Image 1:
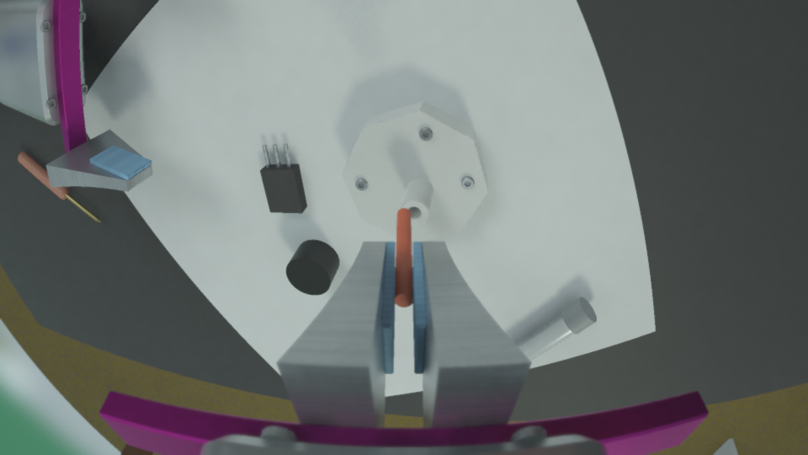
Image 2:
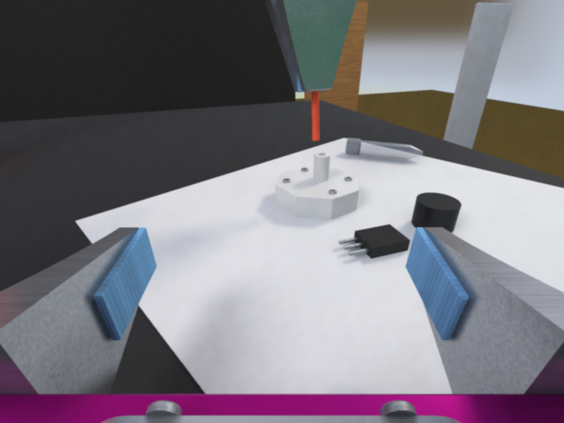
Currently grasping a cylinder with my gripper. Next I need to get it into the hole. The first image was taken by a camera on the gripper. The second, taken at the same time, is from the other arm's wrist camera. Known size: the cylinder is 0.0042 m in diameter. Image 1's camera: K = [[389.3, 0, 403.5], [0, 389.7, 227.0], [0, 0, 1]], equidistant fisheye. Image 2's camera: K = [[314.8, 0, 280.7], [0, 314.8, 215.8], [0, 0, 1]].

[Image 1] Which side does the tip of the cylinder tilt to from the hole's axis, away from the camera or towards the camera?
Away

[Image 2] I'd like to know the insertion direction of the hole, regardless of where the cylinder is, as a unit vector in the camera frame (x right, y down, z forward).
[0.01, 0.88, 0.48]

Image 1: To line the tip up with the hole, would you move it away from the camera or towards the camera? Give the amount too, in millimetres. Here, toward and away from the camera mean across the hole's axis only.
Away, 4.7 mm

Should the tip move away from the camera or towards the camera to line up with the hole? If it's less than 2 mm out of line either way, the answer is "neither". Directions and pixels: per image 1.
Away

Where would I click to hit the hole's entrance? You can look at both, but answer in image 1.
(414, 213)

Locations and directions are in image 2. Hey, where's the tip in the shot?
(316, 140)

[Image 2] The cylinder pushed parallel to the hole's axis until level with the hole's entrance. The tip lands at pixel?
(315, 155)

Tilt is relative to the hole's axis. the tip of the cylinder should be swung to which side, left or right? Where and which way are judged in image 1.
right

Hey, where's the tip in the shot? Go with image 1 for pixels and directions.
(404, 213)

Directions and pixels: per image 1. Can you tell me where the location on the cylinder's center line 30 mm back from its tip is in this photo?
(404, 277)

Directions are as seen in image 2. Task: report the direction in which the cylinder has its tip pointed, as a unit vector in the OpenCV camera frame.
[0.06, 0.94, 0.34]

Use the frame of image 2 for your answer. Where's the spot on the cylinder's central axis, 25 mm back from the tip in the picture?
(315, 94)

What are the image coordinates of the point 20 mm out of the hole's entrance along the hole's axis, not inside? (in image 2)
(324, 120)

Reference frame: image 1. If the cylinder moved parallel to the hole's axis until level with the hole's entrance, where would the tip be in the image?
(408, 198)

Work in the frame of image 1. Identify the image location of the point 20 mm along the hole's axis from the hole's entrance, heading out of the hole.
(404, 248)

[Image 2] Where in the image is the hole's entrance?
(322, 154)
